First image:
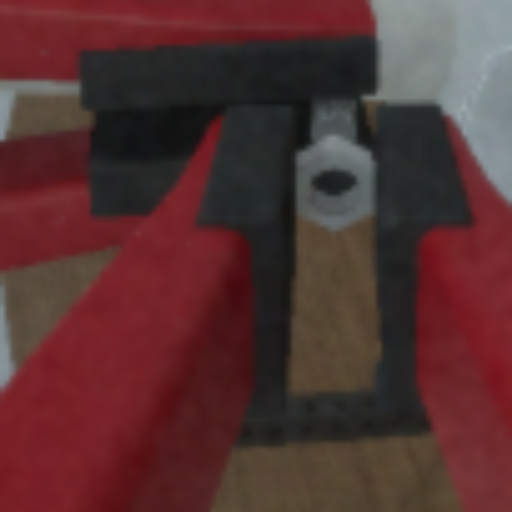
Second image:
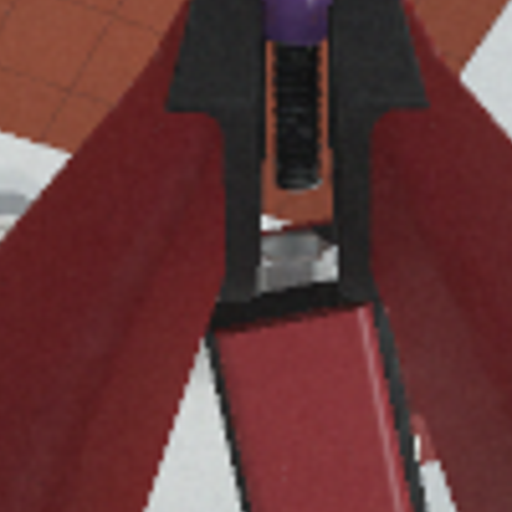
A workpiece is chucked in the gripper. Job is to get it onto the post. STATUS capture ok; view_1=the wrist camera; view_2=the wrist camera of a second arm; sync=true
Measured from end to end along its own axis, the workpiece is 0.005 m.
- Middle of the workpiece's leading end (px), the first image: [334, 172]
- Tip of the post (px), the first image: [333, 136]
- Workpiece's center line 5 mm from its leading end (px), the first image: [334, 192]
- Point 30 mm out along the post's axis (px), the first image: [335, 264]
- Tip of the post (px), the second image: [297, 183]
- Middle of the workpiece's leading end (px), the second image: [290, 246]
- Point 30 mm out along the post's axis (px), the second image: [299, 419]
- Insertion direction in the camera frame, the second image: [-0.01, -0.99, -0.13]
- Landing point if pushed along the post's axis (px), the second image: [290, 183]
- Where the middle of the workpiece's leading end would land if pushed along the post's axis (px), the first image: [333, 142]
